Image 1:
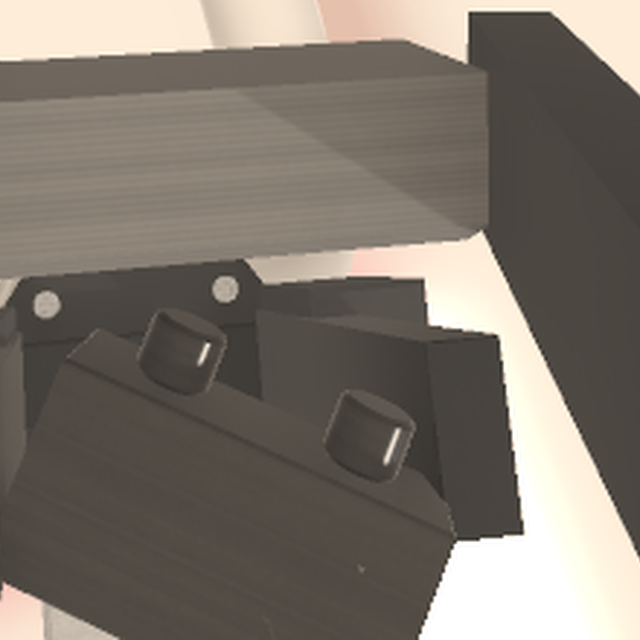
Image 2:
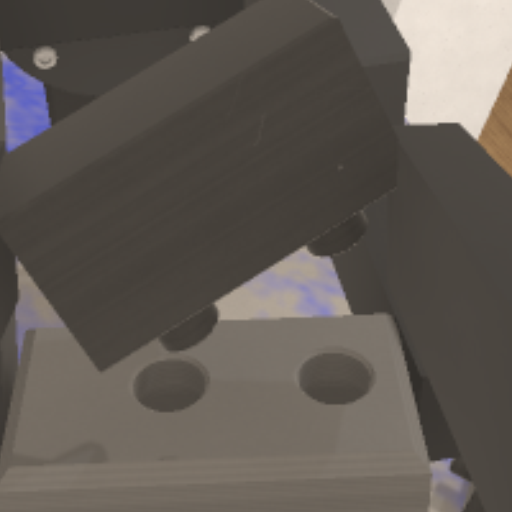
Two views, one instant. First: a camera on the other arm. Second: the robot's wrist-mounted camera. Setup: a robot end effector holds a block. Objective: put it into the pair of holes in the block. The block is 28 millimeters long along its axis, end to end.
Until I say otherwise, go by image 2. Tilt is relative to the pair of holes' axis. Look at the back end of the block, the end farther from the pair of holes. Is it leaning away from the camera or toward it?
Away
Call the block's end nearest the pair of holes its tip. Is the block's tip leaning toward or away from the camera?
It's leaning toward the camera.
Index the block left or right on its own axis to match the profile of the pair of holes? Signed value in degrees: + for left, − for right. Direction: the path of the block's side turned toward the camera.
16
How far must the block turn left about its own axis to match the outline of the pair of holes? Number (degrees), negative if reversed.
16
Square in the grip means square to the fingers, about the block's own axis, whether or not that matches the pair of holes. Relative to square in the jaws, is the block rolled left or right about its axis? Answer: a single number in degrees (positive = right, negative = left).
16
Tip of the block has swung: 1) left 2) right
2
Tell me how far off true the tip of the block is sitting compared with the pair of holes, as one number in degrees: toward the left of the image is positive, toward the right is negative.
-25°
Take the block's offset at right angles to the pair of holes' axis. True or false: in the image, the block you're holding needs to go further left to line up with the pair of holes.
True
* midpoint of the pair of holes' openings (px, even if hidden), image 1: x=260, y=224
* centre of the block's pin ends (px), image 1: x=285, y=363
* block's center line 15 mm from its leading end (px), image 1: x=229, y=506
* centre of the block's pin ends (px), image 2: x=265, y=283
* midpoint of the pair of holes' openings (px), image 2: x=251, y=378
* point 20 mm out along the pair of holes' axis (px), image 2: x=248, y=247
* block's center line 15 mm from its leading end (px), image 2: x=206, y=185
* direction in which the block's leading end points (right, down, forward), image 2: [0.45, 0.79, 0.41]
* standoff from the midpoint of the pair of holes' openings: 14.0 mm
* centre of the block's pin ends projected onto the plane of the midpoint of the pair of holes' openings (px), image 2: x=266, y=372
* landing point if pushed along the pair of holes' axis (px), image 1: x=281, y=225
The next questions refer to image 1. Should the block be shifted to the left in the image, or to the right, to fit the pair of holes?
It should be shifted to the left.
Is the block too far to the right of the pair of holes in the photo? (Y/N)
Y
